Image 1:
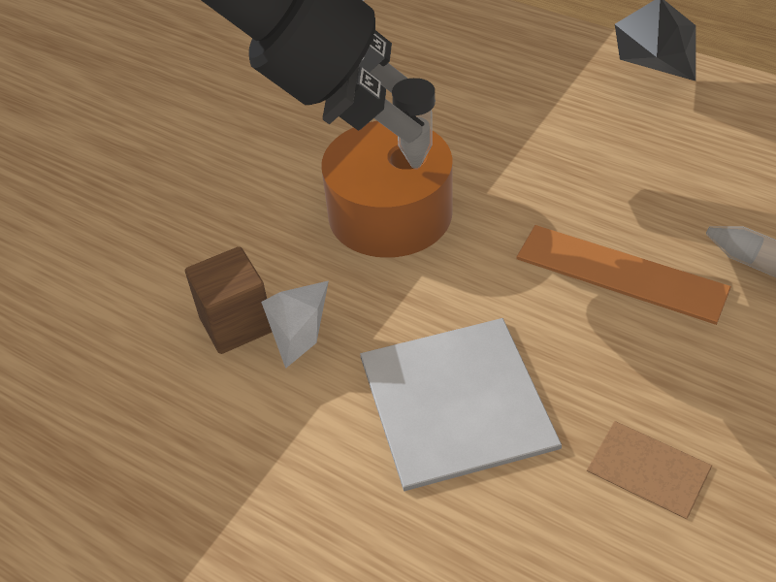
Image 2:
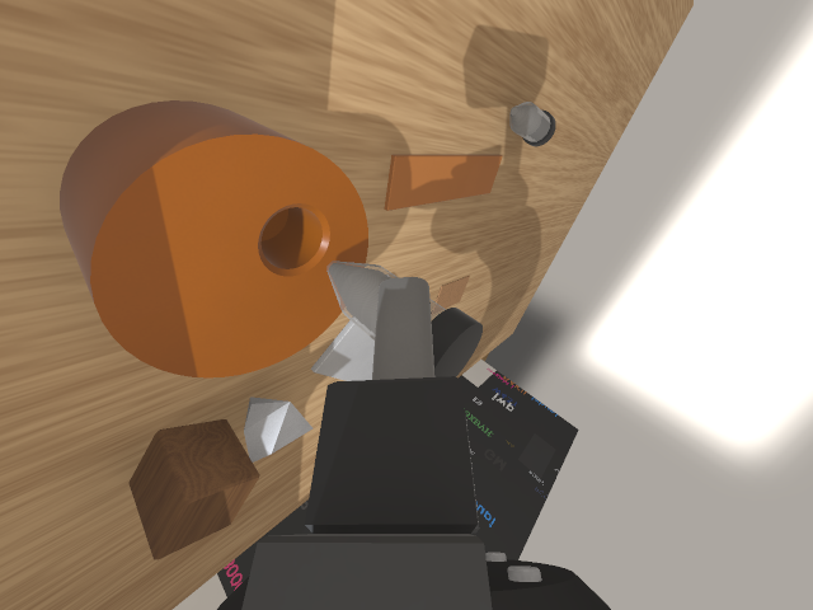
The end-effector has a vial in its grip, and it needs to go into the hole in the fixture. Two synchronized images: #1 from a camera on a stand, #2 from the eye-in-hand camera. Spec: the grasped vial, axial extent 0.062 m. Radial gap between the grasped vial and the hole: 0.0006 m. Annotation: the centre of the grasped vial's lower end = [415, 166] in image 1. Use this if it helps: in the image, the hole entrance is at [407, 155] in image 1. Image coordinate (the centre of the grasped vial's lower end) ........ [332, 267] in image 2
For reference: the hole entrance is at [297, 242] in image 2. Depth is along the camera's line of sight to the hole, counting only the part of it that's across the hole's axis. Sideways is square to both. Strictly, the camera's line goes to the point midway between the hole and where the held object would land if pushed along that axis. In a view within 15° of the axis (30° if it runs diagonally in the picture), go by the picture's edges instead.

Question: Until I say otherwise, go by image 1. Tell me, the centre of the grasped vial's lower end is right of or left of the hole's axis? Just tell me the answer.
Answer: Right
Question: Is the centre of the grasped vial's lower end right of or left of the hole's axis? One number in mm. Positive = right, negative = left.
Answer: 5.4
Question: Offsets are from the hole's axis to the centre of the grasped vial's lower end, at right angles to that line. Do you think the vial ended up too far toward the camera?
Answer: Yes
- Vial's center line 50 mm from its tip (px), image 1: [414, 106]
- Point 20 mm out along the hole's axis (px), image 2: [330, 267]
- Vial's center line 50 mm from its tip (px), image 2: [425, 338]
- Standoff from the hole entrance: 4.4 mm
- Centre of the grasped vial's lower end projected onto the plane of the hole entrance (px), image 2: [326, 262]
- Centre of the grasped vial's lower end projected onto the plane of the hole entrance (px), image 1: [416, 171]
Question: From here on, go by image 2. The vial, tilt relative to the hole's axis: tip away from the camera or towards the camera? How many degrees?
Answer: 0°
